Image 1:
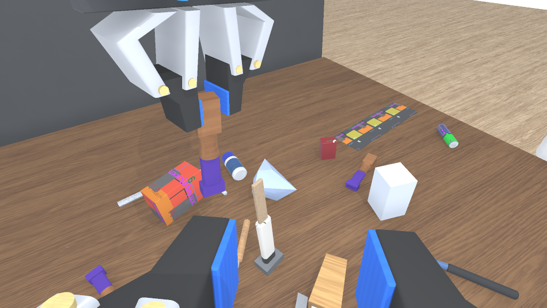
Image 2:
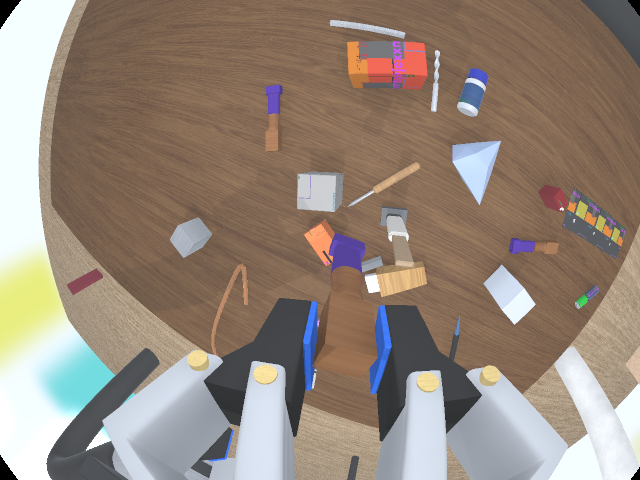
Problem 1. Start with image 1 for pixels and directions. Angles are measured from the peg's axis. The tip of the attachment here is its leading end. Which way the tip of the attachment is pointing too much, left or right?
It points too much to the left.

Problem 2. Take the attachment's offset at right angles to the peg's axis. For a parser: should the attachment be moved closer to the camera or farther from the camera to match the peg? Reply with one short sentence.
It should be moved farther from the camera.

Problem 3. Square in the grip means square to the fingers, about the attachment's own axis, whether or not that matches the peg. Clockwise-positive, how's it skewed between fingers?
+18°

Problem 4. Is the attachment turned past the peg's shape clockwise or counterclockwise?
clockwise

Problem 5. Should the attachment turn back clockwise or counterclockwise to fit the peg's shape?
counterclockwise

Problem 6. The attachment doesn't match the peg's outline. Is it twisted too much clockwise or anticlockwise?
clockwise

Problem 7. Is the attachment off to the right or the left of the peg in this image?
The left

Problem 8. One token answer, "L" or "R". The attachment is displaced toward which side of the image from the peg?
L
